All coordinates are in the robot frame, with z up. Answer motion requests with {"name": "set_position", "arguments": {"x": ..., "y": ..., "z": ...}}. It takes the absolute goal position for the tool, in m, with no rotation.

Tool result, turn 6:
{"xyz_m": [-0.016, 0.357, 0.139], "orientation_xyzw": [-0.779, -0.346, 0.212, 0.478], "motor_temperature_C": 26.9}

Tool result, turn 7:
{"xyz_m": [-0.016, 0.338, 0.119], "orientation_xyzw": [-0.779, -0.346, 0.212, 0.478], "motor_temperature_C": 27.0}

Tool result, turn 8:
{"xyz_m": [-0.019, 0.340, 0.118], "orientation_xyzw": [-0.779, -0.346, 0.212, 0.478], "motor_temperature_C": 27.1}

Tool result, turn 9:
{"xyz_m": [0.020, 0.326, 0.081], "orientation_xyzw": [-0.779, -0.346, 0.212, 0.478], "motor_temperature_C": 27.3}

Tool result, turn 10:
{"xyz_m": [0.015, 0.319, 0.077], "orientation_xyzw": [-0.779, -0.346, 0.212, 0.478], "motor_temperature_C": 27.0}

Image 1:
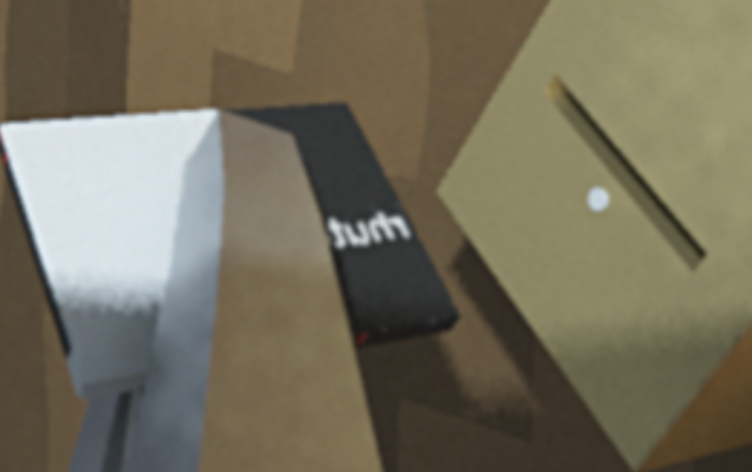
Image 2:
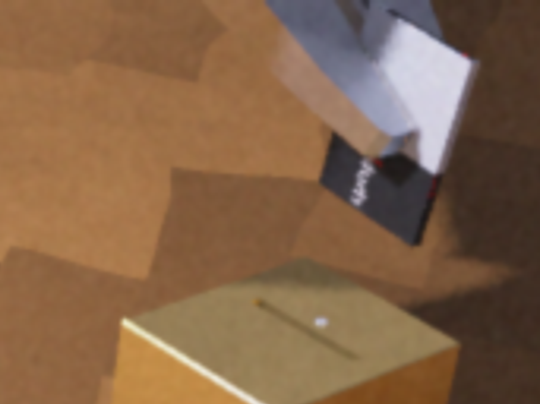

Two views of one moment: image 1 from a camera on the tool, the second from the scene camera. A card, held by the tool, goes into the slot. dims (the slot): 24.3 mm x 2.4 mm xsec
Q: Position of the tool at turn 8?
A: [-0.019, 0.340, 0.118]
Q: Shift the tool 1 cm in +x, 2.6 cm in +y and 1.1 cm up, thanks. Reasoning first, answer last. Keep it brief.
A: Now at [0.015, 0.319, 0.077]
Move by [0.010, 0.026, 0.011]
x: 0.015 + 0.010 = 0.025
y: 0.319 + 0.026 = 0.345
z: 0.077 + 0.011 = 0.088
So: {"name": "set_position", "arguments": {"x": 0.025, "y": 0.345, "z": 0.088}}
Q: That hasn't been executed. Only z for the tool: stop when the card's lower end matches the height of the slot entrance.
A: {"name": "set_position", "arguments": {"x": 0.015, "y": 0.319, "z": 0.056}}
